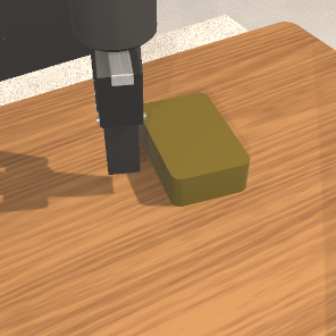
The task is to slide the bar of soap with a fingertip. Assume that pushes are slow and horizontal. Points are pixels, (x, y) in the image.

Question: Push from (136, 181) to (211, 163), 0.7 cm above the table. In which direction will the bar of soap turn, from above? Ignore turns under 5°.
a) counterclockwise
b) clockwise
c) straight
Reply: a
